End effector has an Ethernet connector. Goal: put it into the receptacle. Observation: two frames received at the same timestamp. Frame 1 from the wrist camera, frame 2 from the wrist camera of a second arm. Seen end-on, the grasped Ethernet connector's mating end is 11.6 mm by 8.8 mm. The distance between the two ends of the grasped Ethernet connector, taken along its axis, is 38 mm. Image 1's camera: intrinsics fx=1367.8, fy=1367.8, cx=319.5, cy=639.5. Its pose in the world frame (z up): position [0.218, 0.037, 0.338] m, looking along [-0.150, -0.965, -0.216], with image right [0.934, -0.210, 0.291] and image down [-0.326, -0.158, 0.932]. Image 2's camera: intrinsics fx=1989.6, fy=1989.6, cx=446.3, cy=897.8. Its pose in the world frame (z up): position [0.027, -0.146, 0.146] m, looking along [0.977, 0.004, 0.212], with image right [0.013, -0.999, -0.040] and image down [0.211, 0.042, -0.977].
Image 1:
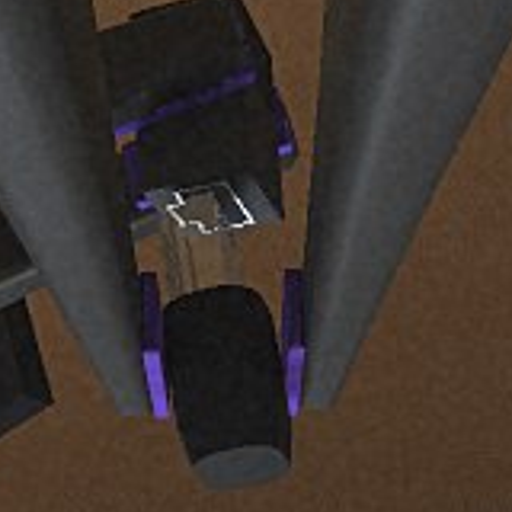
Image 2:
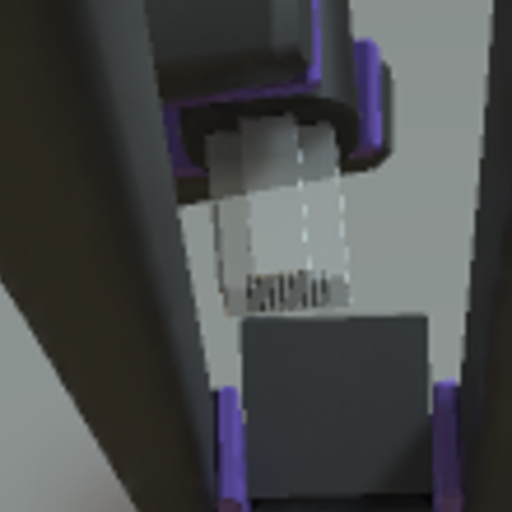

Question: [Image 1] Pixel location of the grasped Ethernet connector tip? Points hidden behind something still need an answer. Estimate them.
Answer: [200, 217]
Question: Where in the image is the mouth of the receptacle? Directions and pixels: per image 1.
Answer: [214, 207]
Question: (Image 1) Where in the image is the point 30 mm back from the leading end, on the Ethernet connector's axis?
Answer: [233, 416]
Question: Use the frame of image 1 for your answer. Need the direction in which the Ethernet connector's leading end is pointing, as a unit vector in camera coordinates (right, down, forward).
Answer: [-0.17, -0.96, 0.24]
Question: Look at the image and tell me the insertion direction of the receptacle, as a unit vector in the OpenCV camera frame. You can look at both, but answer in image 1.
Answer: [-0.08, -0.98, 0.18]
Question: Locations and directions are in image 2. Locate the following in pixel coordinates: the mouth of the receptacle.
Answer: [334, 338]
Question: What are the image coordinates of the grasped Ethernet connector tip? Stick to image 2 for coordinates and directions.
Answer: [286, 299]
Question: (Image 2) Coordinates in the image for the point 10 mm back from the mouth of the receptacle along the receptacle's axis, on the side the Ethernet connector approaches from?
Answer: [329, 229]
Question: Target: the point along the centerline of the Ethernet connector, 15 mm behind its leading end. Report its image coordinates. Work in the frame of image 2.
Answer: [272, 143]
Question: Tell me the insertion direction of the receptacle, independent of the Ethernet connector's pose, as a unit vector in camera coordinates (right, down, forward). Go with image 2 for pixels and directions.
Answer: [0.04, 1.00, 0.01]
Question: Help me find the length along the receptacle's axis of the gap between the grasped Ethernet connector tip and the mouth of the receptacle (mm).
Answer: 3 mm
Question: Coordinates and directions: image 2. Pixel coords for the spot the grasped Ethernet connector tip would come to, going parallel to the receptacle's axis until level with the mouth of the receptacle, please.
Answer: [287, 337]
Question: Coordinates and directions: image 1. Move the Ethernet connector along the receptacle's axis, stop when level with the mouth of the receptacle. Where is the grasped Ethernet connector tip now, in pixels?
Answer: [199, 194]
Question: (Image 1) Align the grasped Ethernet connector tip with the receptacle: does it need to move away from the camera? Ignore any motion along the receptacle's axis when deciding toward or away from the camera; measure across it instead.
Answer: Yes
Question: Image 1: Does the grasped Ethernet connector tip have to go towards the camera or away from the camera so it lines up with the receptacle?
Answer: Away
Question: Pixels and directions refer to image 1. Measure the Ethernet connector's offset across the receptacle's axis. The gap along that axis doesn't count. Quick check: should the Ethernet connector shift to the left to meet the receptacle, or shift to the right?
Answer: It should shift to the right.
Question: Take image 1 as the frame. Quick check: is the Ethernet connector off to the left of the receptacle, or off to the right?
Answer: It's off to the left.
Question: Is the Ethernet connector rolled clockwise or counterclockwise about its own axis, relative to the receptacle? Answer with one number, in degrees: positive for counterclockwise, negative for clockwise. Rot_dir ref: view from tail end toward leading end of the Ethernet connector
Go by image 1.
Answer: -3
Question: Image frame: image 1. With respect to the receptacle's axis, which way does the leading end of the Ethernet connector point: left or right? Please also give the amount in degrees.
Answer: Left, 5 degrees
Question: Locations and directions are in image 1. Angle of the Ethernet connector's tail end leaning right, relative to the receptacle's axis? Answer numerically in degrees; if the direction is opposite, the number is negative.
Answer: 5
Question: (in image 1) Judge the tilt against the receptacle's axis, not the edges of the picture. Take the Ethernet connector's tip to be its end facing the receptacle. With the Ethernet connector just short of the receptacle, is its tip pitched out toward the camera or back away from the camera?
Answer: Back away from the camera
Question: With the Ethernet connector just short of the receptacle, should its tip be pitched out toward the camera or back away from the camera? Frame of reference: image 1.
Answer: Out toward the camera
